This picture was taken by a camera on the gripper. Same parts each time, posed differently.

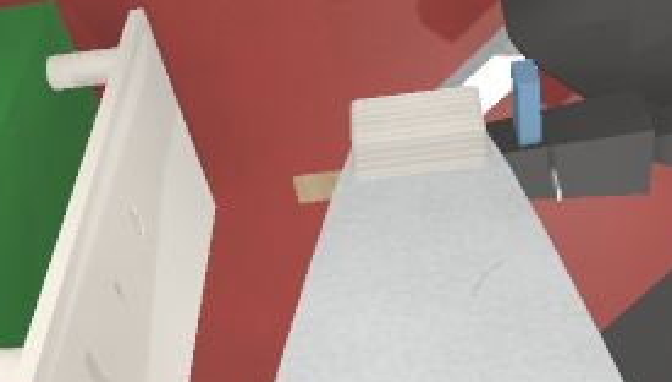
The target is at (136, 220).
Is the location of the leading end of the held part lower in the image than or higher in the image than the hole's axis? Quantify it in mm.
1.9 mm higher
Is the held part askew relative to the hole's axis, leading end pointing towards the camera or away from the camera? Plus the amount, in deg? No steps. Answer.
2° towards
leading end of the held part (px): (296, 190)
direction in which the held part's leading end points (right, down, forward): [-0.99, 0.14, 0.09]

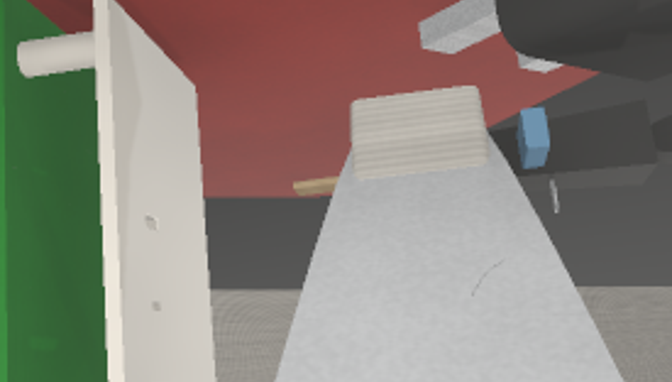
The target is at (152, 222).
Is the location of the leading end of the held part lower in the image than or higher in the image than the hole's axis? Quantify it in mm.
1.9 mm higher
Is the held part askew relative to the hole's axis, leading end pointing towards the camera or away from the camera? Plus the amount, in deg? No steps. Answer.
0°
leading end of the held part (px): (296, 189)
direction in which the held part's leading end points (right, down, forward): [-0.98, 0.14, 0.11]

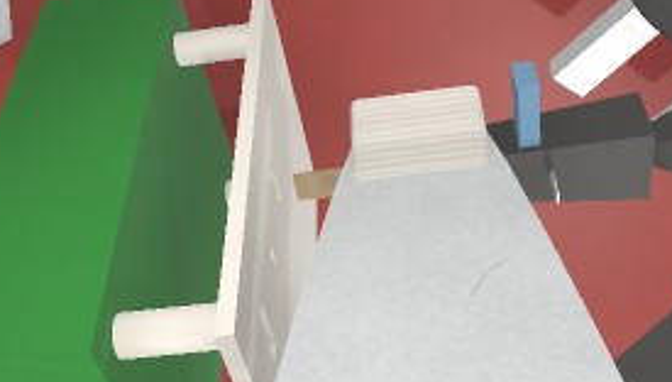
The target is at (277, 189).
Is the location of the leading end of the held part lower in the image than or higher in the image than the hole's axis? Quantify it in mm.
0.0 mm
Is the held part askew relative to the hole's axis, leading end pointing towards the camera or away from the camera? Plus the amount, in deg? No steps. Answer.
0°
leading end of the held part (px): (296, 187)
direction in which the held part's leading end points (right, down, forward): [-0.99, 0.12, 0.11]
